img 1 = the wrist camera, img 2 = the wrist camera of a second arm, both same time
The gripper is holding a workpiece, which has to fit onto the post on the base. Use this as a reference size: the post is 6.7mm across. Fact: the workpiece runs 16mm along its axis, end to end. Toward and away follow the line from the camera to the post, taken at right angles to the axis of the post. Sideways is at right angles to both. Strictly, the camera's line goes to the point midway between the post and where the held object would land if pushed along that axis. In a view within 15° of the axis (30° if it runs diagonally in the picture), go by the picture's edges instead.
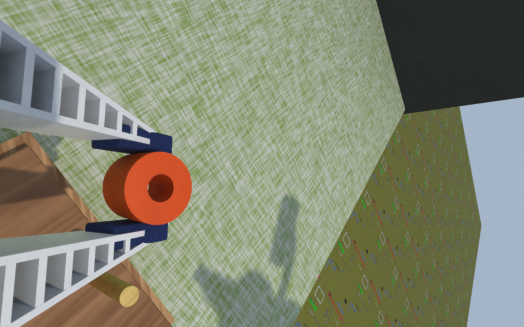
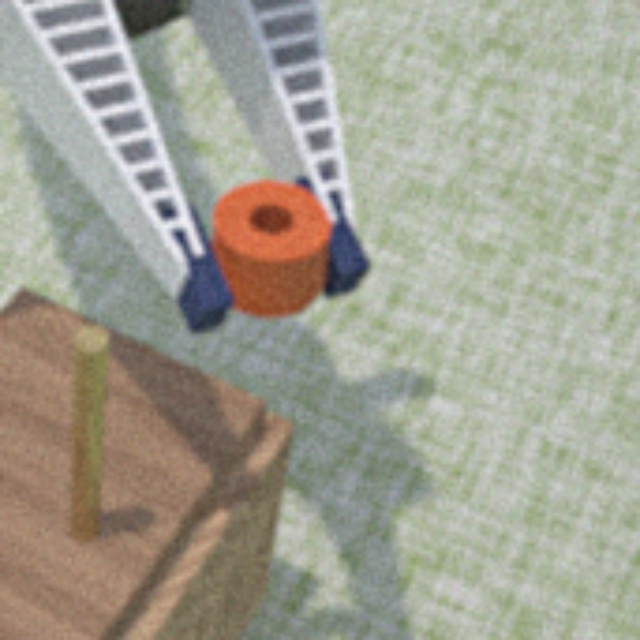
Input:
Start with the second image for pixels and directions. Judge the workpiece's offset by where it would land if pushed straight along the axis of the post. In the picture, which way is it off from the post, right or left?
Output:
right

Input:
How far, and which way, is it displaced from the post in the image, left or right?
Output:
32.6 mm right

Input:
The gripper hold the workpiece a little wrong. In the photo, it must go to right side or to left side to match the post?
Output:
Left side

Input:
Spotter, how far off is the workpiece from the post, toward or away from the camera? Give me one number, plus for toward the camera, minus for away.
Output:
-18.3 mm
